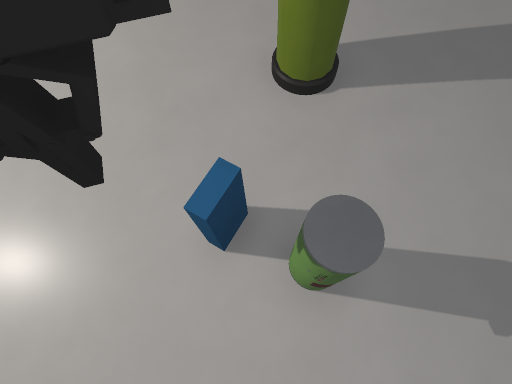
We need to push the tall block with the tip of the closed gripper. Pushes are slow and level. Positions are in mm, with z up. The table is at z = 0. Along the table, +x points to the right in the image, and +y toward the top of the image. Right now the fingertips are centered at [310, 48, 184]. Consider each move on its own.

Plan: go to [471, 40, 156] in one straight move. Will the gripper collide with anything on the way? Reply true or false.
false

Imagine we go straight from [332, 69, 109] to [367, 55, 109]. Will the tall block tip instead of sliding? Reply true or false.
true

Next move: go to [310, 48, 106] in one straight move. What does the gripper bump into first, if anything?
Nothing

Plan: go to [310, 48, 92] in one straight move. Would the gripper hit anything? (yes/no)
no
